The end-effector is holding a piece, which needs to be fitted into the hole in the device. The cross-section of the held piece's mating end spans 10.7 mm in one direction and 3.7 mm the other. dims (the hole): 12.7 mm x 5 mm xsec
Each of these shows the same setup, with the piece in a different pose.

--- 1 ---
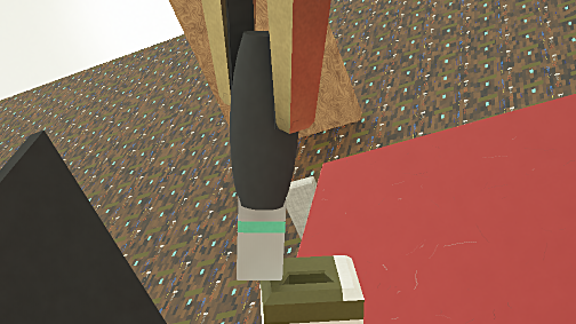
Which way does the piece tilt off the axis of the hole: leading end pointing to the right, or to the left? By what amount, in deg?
left, 4 deg

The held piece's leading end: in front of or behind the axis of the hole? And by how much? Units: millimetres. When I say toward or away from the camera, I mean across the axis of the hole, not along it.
in front, 2 mm

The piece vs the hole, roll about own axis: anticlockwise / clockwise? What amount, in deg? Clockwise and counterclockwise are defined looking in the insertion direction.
anticlockwise, 3 deg

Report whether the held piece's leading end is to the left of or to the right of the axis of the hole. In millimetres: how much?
left, 12 mm

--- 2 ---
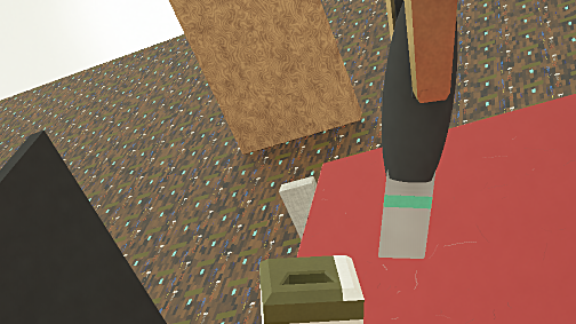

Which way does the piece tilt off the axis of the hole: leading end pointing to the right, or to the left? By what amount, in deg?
left, 4 deg

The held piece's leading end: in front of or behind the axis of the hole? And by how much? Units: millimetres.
in front, 3 mm

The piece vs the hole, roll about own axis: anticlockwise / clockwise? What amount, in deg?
0 deg

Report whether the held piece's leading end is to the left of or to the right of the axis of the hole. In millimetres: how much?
right, 21 mm
